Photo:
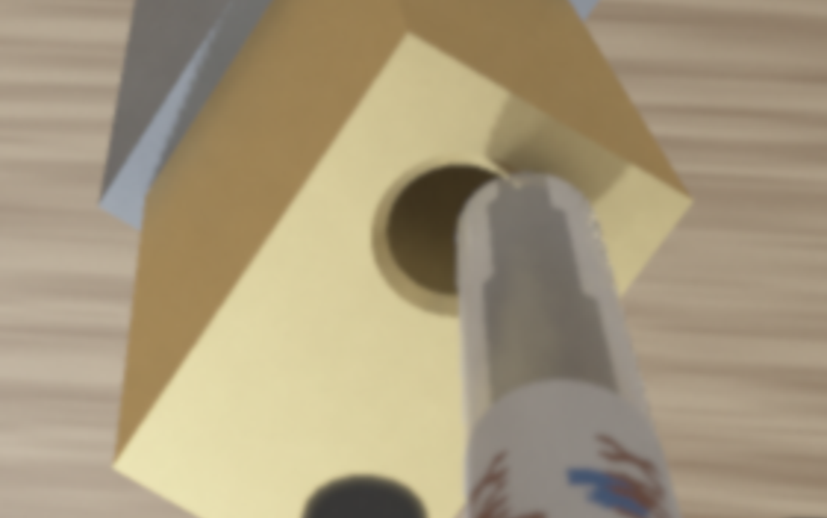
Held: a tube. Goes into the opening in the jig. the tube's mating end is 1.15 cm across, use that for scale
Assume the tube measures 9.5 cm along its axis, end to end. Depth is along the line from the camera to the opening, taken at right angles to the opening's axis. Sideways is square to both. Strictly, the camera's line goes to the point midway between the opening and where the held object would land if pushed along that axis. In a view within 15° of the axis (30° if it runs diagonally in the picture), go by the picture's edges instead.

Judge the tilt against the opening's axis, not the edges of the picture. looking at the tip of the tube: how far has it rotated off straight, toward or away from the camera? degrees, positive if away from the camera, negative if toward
+7°
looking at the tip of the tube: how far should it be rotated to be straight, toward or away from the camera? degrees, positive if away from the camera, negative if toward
-7°
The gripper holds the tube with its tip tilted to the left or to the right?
The tip is tilted to the right.
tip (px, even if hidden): (528, 237)
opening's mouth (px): (460, 236)
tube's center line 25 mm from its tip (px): (544, 343)
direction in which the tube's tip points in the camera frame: [0.21, -0.20, 0.96]
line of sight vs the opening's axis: 23°
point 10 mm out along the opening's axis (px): (474, 284)
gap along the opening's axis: 3 mm
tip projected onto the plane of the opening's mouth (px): (523, 223)
